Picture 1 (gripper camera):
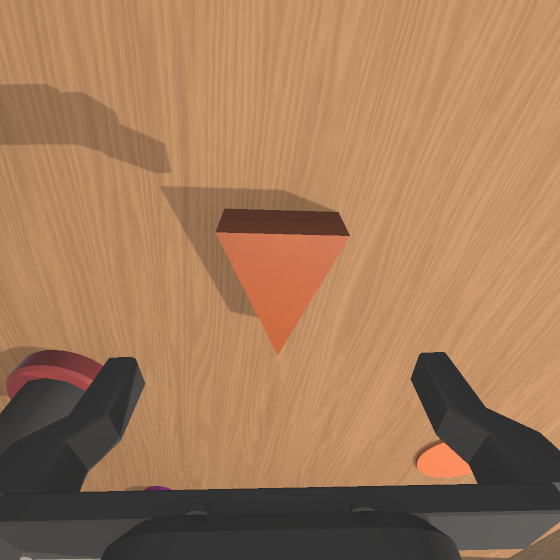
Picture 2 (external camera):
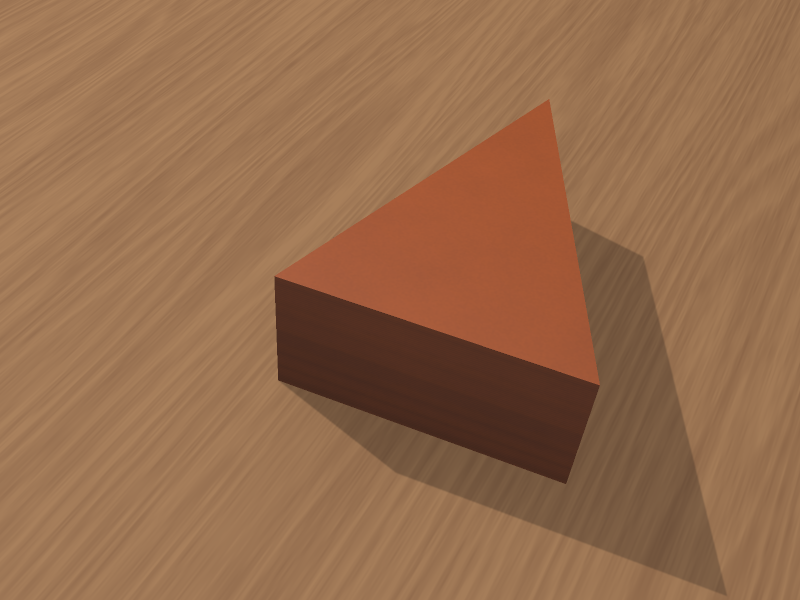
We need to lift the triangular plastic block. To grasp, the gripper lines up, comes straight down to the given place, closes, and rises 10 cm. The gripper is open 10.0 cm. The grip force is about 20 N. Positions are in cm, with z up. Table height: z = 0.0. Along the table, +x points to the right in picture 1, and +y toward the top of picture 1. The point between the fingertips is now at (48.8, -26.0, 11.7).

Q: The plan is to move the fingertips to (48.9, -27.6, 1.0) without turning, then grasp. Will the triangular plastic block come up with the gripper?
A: Yes.

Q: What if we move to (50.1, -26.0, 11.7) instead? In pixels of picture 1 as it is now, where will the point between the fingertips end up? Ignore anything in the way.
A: (311, 369)

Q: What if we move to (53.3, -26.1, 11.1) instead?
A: (394, 357)

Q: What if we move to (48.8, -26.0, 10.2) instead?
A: (277, 340)

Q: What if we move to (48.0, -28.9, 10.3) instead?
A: (259, 388)

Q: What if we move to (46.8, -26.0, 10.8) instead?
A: (225, 351)

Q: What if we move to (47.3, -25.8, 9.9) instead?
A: (240, 331)

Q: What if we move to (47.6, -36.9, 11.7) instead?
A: (257, 499)

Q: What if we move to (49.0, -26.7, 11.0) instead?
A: (281, 368)
